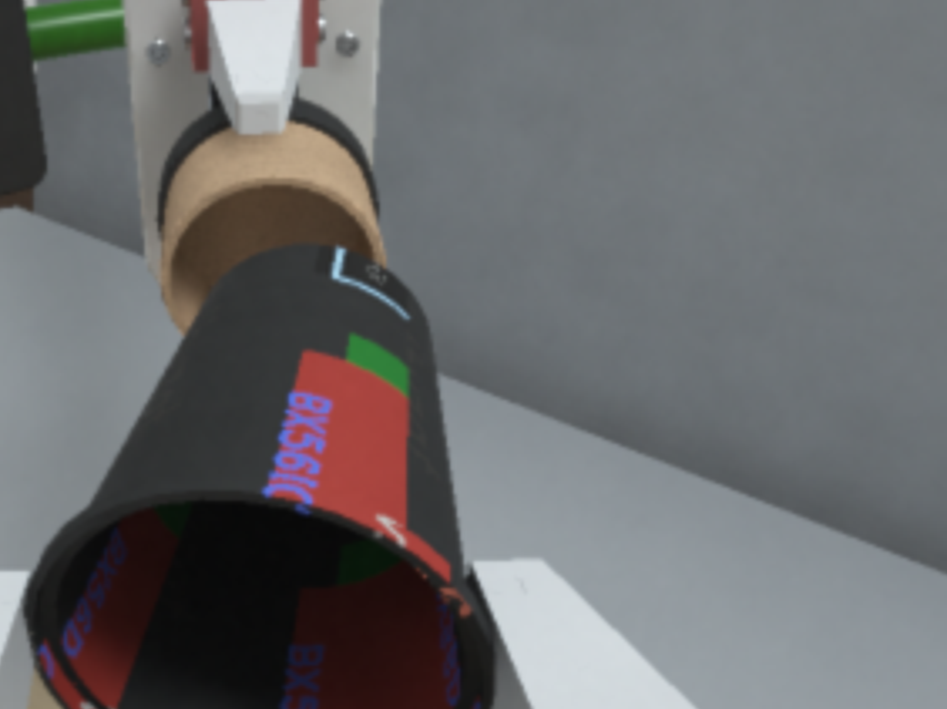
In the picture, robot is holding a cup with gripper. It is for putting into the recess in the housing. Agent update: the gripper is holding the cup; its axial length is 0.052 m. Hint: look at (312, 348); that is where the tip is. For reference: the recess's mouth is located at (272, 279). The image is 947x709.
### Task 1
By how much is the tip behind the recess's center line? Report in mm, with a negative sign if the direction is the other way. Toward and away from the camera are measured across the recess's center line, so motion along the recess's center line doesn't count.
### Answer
-9

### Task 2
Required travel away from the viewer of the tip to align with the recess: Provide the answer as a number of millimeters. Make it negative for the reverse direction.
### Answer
9

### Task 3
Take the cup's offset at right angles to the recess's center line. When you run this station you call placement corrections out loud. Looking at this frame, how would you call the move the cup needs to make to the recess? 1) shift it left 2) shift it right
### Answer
1

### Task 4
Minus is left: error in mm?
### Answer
5 mm
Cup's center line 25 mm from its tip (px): (287, 474)
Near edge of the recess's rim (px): (261, 185)
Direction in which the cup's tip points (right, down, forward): [0.19, -0.57, 0.80]
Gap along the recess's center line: 33 mm
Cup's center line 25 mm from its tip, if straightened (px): (328, 475)
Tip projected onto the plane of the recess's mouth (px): (296, 229)
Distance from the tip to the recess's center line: 10 mm
